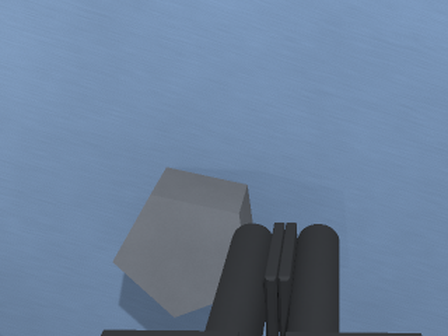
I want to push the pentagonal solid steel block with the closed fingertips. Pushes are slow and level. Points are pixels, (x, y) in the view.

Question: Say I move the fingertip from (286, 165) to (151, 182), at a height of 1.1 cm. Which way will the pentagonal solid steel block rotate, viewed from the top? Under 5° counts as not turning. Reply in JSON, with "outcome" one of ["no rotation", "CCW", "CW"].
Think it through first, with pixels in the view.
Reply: In the view, it goes mostly left.
The center of mass is at (192, 240). Projected to the push's height, it's at (194, 235).
The push's line passes above the center of mass.
Pushing left, above the center of mass, turns it counterclockwise.
Answer: {"outcome": "CCW"}
